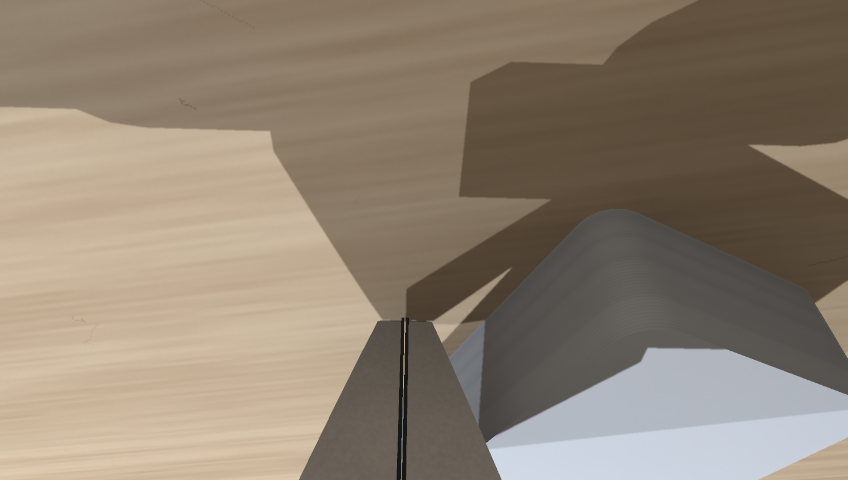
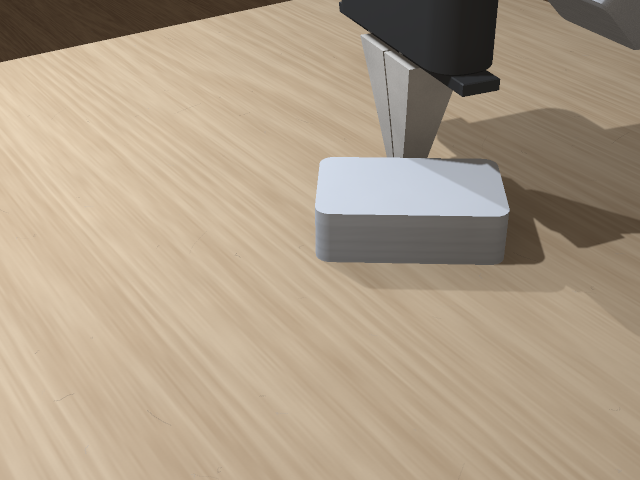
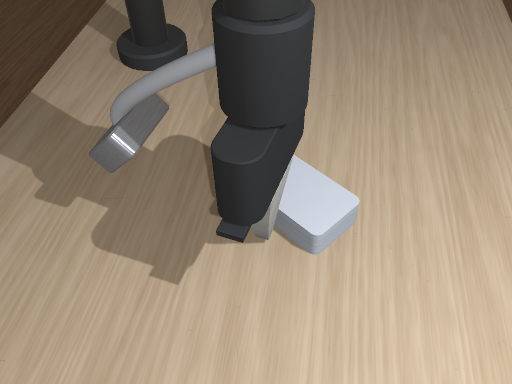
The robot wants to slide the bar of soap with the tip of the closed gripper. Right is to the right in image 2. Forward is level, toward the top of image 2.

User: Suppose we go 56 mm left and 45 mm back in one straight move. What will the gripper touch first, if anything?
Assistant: The bar of soap
